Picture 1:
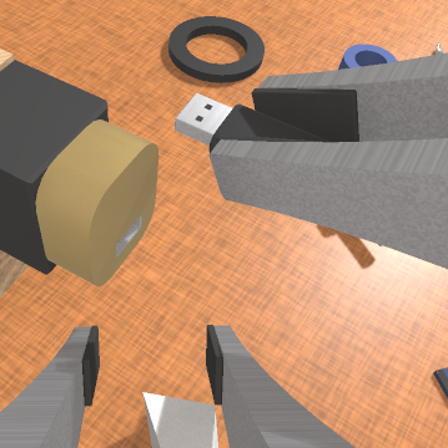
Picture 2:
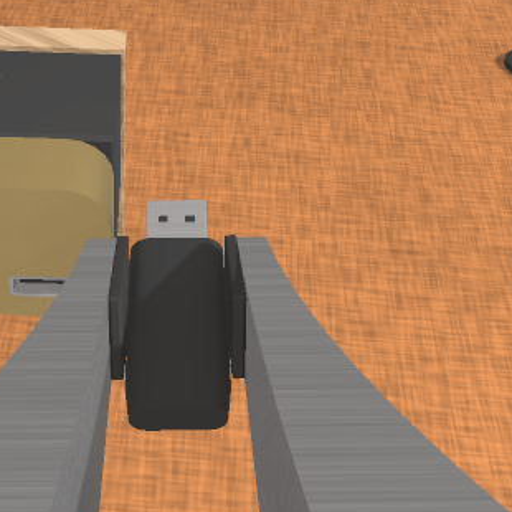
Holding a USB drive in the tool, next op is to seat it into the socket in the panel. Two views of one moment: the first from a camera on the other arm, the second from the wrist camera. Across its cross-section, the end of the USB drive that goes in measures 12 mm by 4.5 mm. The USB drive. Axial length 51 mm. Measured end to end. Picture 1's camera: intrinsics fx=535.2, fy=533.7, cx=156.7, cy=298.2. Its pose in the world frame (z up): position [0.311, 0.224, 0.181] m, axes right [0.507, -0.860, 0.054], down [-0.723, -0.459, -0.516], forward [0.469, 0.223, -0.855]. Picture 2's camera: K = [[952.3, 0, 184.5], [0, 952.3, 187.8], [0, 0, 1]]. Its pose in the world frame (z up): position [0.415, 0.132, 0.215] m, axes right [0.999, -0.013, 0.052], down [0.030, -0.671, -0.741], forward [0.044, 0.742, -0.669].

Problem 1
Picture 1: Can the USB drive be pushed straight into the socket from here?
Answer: Not yet. Roll the USB drive 3° clockwise, as seen from its back end. Shift the USB drive 38.3 mm toward the bottom of the picture. Then guide it straight in.

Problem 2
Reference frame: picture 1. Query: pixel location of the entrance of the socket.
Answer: (128, 236)

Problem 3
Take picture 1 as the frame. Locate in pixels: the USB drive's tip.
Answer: (185, 111)

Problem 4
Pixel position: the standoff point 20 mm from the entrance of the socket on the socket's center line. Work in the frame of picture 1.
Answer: (188, 266)

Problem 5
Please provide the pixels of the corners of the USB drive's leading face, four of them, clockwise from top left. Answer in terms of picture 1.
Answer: (196, 92), (194, 104), (173, 130), (174, 118)

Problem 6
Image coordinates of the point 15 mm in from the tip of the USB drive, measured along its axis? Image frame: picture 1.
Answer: (233, 132)

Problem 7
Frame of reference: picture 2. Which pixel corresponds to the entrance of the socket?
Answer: (41, 286)

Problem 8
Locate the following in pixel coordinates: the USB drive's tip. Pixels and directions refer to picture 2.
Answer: (176, 207)

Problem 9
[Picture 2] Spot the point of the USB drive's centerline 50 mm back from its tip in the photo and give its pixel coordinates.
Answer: (178, 414)

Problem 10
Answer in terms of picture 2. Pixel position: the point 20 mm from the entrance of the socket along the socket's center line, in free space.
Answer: (31, 359)

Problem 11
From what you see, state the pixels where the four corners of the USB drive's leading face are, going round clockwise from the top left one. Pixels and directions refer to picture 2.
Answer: (146, 199), (205, 199), (205, 215), (147, 215)

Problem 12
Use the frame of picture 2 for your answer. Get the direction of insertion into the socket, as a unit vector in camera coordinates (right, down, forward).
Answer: [-0.01, -0.67, 0.74]

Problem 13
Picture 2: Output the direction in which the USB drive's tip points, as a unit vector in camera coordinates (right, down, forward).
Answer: [-0.01, -0.67, 0.74]

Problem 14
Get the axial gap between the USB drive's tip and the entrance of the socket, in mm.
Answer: 0.2 mm

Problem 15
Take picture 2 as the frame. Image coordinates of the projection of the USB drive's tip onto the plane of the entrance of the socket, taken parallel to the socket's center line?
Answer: (176, 207)

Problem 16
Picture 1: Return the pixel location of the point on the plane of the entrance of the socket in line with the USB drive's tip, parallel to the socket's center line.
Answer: (184, 111)
